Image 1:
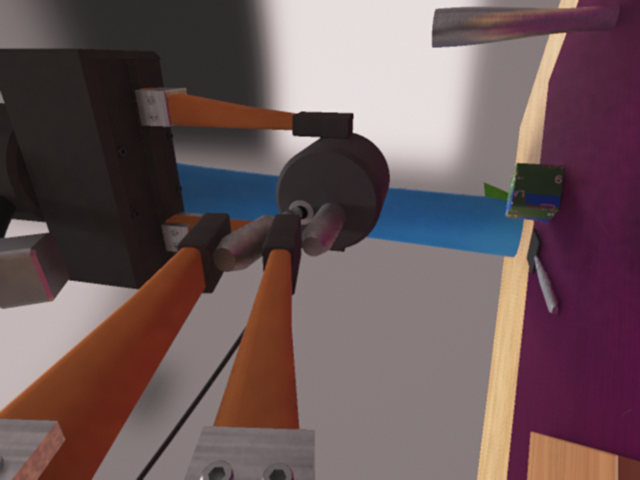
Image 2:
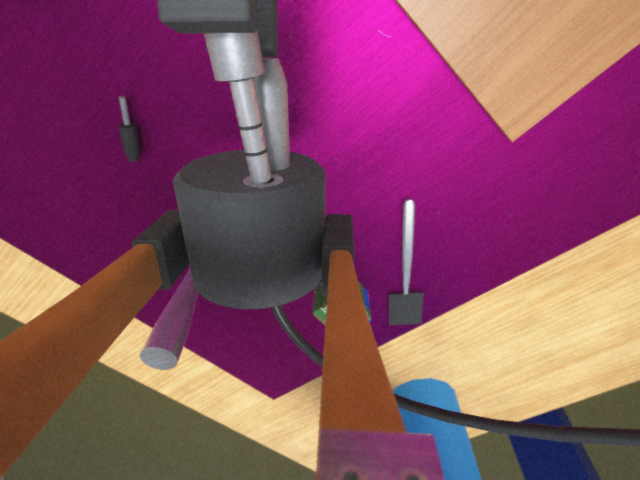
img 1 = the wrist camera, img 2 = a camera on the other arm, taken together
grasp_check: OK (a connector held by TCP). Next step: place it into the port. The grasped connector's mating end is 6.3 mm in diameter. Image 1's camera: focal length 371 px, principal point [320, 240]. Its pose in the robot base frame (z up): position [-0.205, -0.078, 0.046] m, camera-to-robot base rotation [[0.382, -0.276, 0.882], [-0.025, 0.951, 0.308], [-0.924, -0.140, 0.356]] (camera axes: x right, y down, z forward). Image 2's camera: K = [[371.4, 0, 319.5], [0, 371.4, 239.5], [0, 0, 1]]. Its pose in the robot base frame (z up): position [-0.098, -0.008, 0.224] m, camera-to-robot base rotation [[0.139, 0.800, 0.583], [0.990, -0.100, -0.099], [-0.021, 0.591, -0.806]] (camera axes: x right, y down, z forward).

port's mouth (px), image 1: [301, 212]
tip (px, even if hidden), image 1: [296, 212]
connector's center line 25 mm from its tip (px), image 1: [274, 227]
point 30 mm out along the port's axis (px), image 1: [278, 238]
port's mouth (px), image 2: [263, 180]
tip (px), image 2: [262, 180]
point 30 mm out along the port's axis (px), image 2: [255, 75]
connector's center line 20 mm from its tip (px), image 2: [248, 114]
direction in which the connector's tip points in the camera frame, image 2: [0.11, 0.84, 0.53]
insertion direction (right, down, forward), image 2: [0.00, 0.88, 0.48]
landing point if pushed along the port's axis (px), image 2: [262, 182]
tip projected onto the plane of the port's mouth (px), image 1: [297, 212]
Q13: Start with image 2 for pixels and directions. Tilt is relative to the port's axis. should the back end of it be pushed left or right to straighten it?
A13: right
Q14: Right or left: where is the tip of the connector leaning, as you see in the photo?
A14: right
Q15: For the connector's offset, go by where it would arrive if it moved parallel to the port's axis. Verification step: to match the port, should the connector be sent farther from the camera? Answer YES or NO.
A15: YES
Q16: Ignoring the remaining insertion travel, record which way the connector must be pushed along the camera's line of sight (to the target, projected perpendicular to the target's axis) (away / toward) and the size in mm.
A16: Away, 1.9 mm
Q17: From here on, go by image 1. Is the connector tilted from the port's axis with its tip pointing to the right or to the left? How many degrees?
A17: 4° right
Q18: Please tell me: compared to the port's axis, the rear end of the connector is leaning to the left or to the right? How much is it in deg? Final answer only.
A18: 4° left
